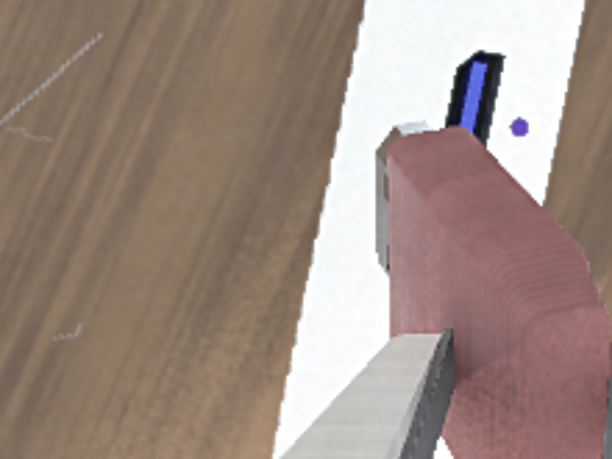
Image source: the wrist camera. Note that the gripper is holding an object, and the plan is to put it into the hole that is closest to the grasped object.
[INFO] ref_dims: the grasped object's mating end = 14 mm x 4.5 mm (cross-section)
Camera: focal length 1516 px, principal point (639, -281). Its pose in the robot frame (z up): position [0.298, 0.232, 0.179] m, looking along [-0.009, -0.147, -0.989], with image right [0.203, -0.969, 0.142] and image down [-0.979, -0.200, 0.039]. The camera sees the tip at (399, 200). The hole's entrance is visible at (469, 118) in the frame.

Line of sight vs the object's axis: 27.8°
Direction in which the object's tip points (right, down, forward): [-0.42, -0.09, 0.90]
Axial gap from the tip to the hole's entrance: 21 mm
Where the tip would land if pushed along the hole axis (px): (403, 125)

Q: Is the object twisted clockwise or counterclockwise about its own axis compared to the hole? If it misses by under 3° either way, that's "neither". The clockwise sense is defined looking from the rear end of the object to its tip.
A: Counterclockwise

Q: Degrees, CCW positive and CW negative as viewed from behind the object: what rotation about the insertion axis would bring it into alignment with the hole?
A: -12.7°

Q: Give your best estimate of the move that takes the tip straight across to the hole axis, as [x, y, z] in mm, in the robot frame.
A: [1.8, -6.5, 0.0]

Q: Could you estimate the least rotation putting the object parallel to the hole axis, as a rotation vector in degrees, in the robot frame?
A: [-17, 0, 0]

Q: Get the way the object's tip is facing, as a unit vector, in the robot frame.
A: [0.00, 0.30, -0.95]

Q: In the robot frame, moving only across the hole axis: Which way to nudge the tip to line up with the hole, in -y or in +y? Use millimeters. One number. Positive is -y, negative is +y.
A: 6

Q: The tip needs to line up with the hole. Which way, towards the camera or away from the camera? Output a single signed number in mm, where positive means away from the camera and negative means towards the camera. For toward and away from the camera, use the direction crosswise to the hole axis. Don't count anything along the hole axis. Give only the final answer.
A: 0

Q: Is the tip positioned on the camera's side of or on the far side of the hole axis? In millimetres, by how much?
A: 0 mm

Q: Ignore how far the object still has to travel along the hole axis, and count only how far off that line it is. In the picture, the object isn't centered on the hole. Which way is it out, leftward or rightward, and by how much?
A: Leftward, 7 mm

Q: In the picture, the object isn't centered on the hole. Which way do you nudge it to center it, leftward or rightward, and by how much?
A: Rightward, 7 mm

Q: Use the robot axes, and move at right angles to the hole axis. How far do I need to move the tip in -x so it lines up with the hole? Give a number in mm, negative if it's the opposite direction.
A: -2

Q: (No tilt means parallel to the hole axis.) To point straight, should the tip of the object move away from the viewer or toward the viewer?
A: away

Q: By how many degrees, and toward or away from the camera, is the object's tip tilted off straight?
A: 3.9 degrees, toward the camera.
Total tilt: 17.3°
